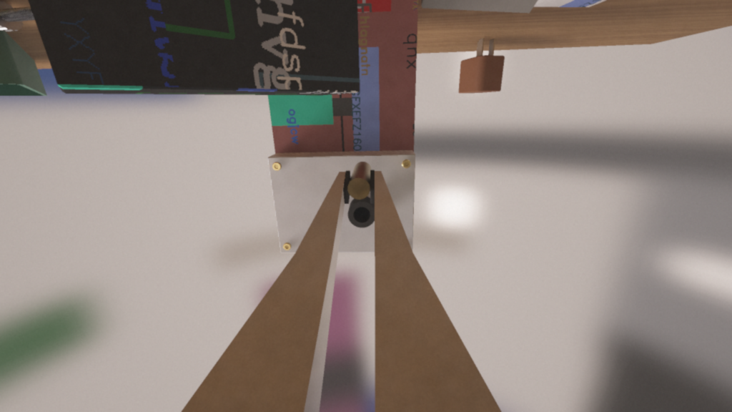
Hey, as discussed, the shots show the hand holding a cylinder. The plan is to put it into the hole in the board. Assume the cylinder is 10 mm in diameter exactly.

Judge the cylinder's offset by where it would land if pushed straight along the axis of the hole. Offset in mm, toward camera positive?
27 mm
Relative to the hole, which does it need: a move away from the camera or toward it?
away
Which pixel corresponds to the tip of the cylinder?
x=362, y=170
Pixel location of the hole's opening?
x=361, y=214
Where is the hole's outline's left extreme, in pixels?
x=353, y=213
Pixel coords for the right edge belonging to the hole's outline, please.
x=370, y=216
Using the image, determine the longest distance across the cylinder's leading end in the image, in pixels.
17 px
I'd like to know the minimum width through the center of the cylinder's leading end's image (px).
17 px
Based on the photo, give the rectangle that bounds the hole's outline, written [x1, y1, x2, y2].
[353, 207, 370, 222]
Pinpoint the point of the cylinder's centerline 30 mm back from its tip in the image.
x=359, y=183
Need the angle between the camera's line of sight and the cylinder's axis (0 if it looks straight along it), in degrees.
13°
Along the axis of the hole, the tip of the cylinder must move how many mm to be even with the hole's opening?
0 mm
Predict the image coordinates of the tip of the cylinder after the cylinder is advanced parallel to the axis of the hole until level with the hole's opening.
x=362, y=170
